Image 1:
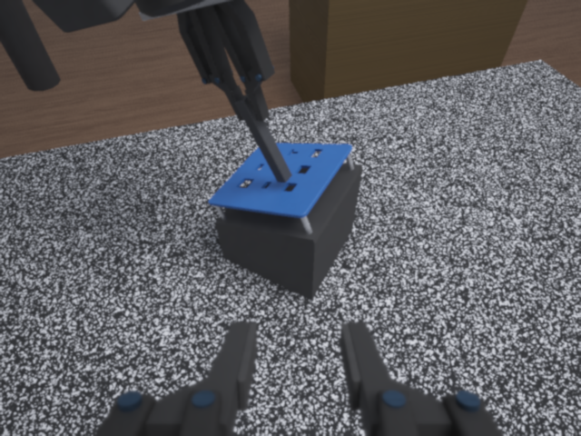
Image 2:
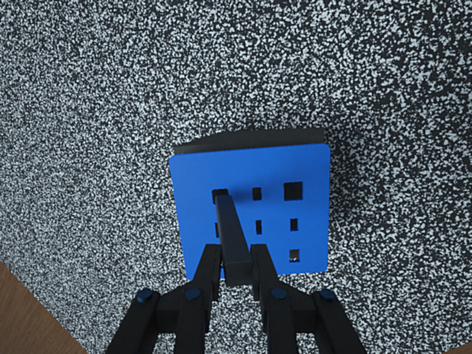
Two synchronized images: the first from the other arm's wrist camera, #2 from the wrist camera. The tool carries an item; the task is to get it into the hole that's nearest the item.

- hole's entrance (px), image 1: (289, 187)
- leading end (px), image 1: (284, 178)
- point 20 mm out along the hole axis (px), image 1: (281, 168)
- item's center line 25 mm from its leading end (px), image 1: (272, 154)
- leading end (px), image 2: (223, 202)
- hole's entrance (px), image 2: (220, 196)
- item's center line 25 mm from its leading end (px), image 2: (227, 218)
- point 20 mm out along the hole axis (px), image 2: (218, 207)
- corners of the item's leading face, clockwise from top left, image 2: (215, 195), (231, 194), (231, 209), (215, 210)
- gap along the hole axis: 7.9 mm
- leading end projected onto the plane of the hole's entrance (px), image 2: (224, 198)
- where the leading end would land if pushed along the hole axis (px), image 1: (287, 185)
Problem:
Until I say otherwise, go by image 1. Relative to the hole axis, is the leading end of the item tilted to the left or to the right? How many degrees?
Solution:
5.0° right
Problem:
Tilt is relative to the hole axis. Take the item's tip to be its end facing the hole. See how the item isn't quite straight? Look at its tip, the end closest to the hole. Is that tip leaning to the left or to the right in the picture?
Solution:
Right
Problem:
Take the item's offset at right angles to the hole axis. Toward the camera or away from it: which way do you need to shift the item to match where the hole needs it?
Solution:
Toward
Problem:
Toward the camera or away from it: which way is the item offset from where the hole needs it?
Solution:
Away
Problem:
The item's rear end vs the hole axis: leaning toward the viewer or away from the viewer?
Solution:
away
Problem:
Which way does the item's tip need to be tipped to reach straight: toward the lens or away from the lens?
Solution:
Away from the lens, by 5.1°.
